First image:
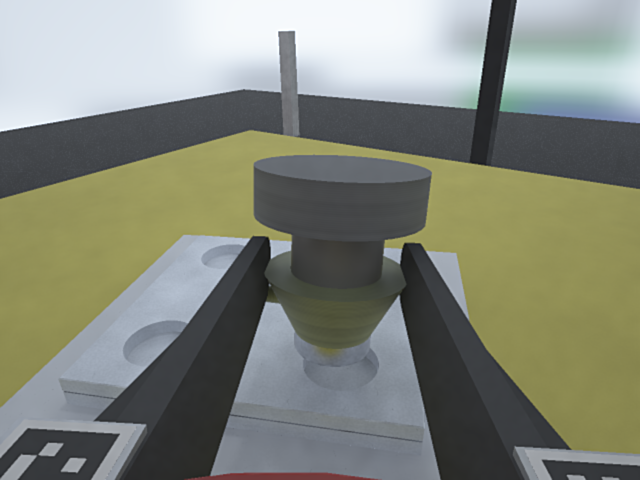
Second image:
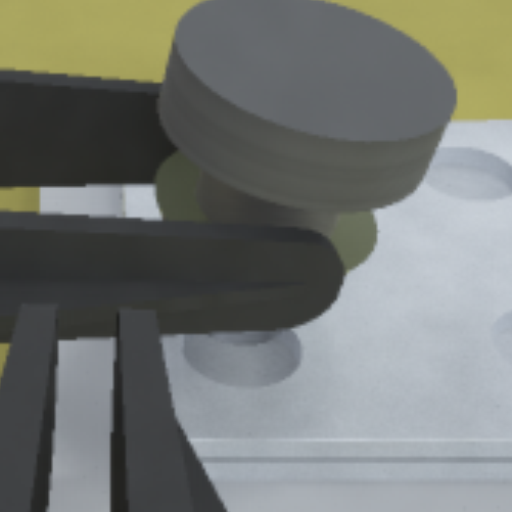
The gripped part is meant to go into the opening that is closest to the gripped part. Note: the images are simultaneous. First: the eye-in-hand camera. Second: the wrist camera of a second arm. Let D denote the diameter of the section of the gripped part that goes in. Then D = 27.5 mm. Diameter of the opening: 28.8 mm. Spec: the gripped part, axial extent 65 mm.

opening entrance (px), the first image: x=340, y=362
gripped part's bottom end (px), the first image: x=331, y=345
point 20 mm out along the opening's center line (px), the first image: x=340, y=319
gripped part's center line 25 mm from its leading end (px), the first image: x=335, y=282
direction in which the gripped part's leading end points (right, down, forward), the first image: [-0.04, 0.95, 0.31]
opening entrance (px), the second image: x=241, y=345
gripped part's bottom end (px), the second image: x=231, y=306
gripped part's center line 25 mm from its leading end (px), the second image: x=259, y=222
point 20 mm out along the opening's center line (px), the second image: x=250, y=280
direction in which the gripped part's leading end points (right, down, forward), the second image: [-0.14, 0.73, 0.66]
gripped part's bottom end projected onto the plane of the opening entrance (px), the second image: x=227, y=337
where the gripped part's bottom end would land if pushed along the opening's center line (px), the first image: x=331, y=366

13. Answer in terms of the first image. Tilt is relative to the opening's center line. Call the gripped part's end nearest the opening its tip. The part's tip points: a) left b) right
a

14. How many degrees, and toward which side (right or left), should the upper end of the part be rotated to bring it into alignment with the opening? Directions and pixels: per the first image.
3° to the left

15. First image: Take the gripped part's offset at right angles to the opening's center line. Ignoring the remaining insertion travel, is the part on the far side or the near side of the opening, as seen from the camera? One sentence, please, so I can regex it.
It is on the near side.

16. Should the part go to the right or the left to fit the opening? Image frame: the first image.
It should go to the right.

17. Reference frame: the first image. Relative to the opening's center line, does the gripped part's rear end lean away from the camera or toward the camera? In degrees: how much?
8° away

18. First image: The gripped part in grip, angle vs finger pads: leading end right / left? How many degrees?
1° left

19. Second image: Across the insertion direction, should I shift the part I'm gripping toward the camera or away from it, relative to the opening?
I should shift it toward the camera.

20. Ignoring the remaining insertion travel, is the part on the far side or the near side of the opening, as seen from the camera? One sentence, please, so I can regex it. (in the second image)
It is on the far side.
